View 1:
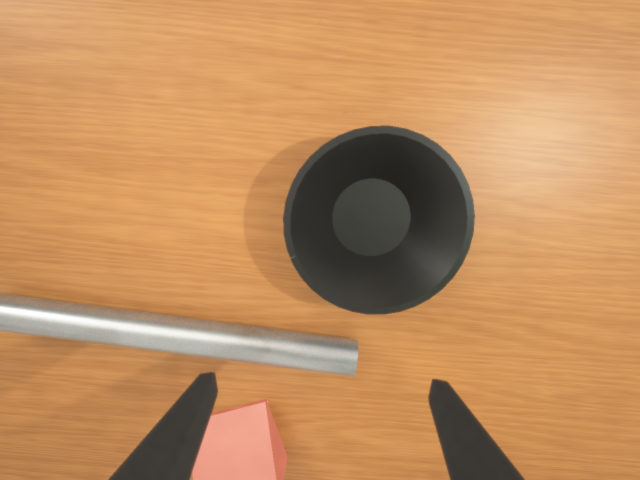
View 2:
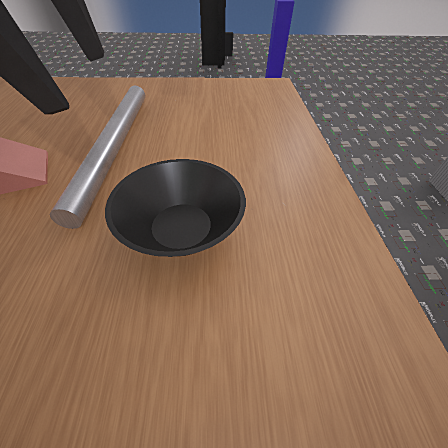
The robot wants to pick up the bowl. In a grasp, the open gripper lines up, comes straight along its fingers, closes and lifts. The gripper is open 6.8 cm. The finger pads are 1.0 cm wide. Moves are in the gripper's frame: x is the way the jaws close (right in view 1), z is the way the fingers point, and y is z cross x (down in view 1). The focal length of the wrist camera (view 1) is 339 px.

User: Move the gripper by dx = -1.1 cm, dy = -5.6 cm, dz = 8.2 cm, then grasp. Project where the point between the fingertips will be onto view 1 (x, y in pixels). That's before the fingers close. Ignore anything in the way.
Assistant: [304, 151]

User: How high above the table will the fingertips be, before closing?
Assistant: 3.0 cm

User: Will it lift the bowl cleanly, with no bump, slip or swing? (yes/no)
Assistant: no
